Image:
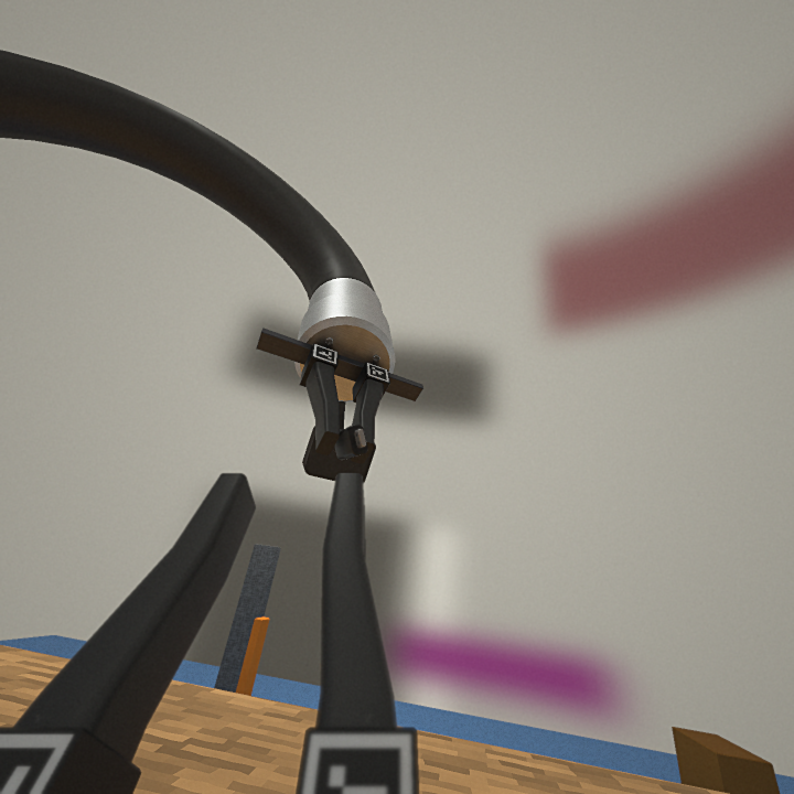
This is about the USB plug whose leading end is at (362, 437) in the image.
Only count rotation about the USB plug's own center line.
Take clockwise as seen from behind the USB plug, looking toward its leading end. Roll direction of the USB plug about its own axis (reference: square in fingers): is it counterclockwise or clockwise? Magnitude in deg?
clockwise, 26.9 degrees
